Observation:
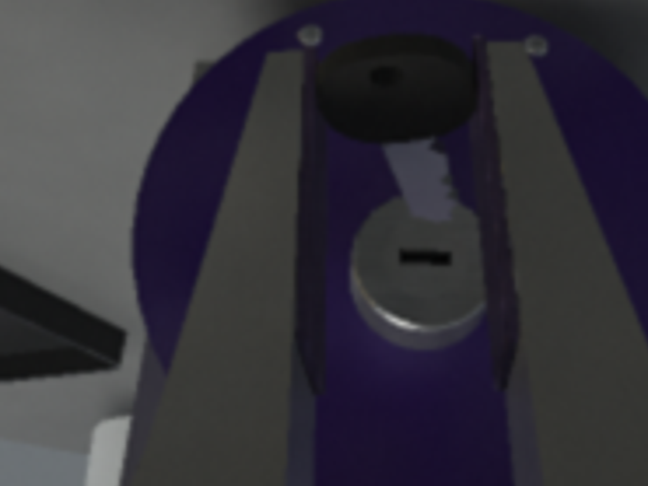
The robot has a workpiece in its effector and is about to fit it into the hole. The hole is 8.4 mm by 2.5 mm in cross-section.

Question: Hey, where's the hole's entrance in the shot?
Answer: (425, 257)
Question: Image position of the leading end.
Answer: (442, 214)
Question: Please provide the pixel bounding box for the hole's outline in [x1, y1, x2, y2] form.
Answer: [399, 249, 451, 266]
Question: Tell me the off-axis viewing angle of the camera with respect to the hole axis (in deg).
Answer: 24
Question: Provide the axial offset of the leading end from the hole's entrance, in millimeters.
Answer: 21.1
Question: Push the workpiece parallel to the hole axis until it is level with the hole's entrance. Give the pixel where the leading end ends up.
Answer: (431, 271)
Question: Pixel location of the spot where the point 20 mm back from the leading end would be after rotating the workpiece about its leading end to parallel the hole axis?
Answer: (457, 145)
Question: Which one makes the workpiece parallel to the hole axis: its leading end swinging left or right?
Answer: Left
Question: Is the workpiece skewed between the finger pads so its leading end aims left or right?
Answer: Right
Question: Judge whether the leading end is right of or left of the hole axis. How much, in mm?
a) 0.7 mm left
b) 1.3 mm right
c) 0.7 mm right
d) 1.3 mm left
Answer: b
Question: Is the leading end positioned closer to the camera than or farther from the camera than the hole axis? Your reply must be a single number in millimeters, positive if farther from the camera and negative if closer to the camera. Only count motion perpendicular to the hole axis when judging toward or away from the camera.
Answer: -2.1
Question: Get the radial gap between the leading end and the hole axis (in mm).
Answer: 2.5
